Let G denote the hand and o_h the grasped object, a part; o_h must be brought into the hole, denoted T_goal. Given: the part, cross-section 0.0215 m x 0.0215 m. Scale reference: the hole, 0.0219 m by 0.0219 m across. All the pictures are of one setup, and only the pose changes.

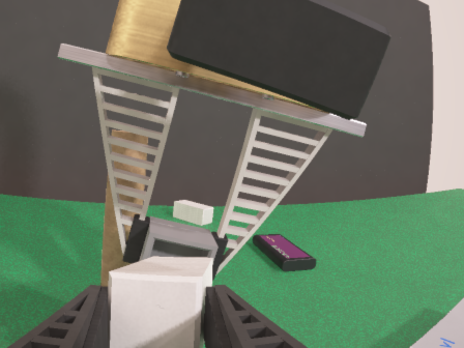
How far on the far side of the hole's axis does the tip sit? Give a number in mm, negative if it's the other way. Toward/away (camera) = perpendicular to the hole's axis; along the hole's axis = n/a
1

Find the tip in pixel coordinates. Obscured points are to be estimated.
(182, 285)

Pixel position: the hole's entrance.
(174, 271)

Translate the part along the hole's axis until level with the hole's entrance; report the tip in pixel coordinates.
(179, 271)

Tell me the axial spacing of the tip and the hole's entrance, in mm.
13 mm

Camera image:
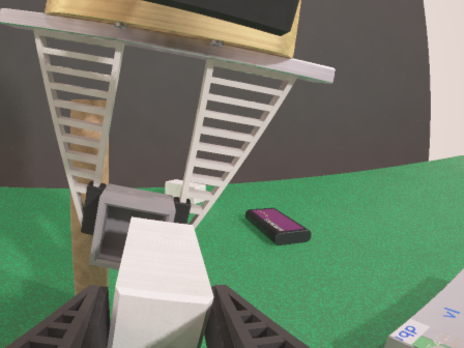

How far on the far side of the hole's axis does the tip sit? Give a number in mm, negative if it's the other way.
1

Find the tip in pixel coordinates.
(157, 247)

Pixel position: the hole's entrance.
(131, 239)

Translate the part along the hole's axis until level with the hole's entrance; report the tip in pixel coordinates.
(157, 244)

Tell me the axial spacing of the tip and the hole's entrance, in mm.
3 mm

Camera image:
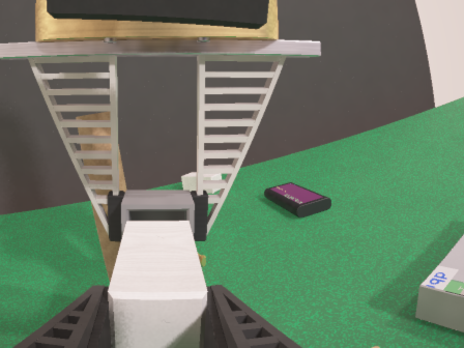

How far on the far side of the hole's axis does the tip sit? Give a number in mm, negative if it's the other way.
0

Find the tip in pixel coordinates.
(157, 247)

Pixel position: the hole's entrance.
(157, 238)

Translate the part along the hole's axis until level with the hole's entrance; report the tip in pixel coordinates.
(157, 238)

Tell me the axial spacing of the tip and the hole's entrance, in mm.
9 mm

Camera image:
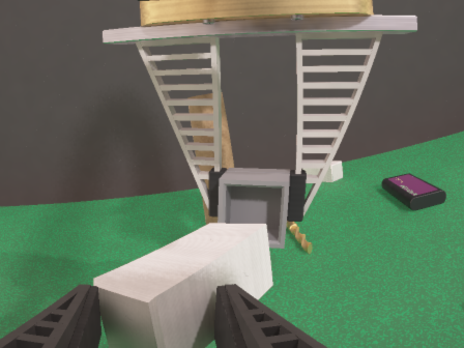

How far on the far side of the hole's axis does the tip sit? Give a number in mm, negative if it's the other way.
5

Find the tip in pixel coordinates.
(242, 252)

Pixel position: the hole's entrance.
(252, 214)

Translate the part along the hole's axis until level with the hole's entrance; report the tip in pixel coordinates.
(251, 227)

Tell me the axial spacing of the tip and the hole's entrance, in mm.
24 mm

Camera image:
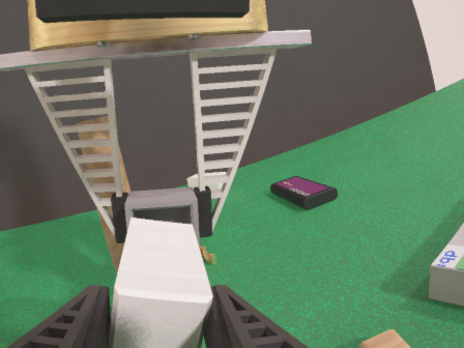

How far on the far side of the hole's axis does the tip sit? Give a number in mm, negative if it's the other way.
1

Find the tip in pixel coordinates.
(157, 247)

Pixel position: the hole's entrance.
(163, 236)

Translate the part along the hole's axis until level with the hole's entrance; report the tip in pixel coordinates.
(157, 238)

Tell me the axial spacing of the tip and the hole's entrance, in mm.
10 mm
